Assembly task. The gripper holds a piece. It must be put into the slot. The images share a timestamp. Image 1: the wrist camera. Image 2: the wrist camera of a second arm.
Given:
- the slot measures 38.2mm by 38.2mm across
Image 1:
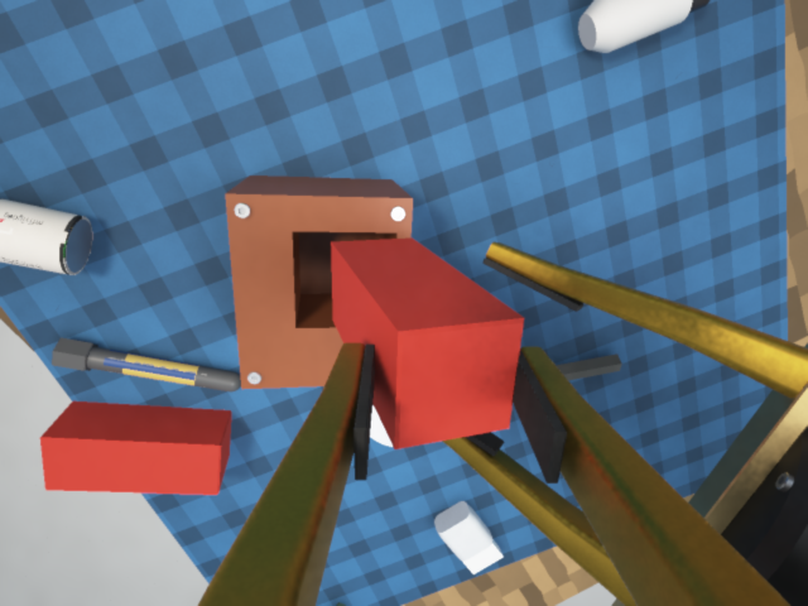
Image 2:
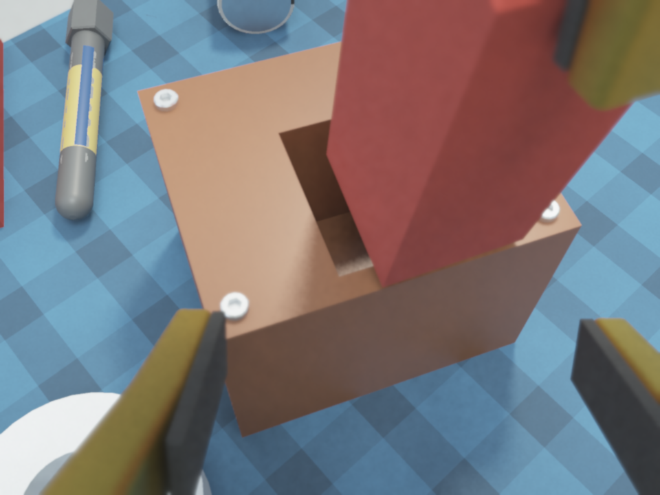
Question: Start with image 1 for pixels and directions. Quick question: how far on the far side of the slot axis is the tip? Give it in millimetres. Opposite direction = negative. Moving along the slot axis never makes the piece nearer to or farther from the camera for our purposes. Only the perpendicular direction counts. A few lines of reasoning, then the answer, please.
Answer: Image 1: tip at (371, 278), slot at (345, 281)
Image 2: tip at (422, 198), slot at (392, 176)
Let g be the gap along the axis, d the offset away from image 1's camera, and s the offset to the right in image 1
s ≈ 9.9 mm
In image 1 it looks 0.1 mm out along the axis: 0.32 g + 0.94 d - 0.08 s = 0.1
In image 2 it looks -3.5 mm out along the axis: 0.61 g - 0.52 d - 0.6 s = -3.5
Solving: g = 3.7 mm, d = -0.3 mm
Answer: -0.3
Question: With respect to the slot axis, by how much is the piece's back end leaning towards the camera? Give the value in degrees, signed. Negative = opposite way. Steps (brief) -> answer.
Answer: Tip at (371, 278)
50 mm back along its center line: (417, 334)
If it were straight, that would be at (387, 334)
The difference has a component of 6.5 px further from the camera
At about 3.22 px/mm, that's 6.5 / 3.22 = 2.0 mm
Its back end leans asin(2.0 / 50) = 2° that way, so its tip points nearer to the camera
Answer: -2
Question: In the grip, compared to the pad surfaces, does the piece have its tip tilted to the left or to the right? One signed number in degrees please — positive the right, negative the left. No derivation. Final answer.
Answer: -18
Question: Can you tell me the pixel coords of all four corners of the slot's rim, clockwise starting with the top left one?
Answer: (292, 231), (397, 232), (392, 326), (295, 328)
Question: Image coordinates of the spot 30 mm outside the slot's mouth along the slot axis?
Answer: (348, 311)
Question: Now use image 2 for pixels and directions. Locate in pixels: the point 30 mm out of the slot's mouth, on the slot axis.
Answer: (407, 72)
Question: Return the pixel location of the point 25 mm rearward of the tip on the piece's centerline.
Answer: (450, 133)
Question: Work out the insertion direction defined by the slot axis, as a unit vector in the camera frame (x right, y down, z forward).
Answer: [-0.03, 0.52, 0.86]
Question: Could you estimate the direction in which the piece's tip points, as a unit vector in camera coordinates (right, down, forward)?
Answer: [-0.08, 0.37, 0.93]
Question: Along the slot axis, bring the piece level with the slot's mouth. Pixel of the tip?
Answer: (420, 208)
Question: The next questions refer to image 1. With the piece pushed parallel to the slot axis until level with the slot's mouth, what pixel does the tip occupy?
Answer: (370, 275)
